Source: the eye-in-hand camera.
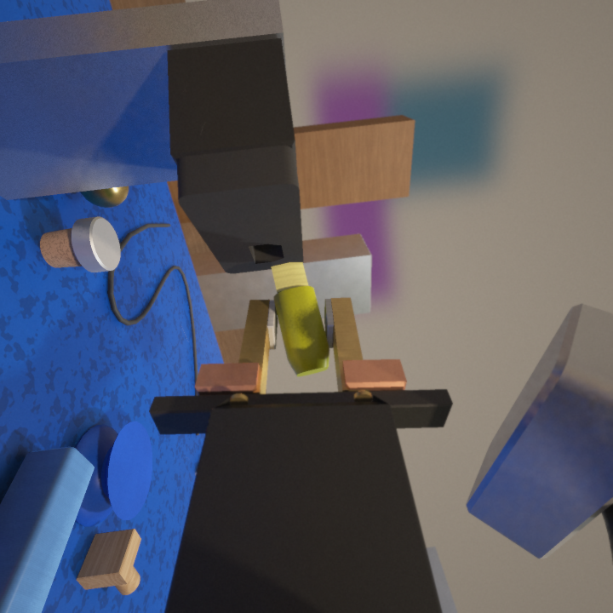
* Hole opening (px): [267, 253]
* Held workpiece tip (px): [287, 271]
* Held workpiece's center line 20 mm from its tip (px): [299, 317]
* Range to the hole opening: 14.6 cm
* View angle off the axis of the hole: 66 deg
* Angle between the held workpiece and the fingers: 38 deg
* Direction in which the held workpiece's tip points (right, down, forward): [-0.23, -0.94, 0.26]
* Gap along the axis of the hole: 8 mm
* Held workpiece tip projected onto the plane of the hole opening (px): [285, 253]
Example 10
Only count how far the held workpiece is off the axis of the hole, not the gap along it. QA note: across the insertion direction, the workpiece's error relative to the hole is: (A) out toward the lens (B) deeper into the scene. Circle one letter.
B
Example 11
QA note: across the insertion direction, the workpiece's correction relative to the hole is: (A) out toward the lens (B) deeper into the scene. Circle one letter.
A
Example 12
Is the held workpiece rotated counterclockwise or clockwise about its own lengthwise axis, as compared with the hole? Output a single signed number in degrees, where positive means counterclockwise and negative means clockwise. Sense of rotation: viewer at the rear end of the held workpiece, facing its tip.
-1
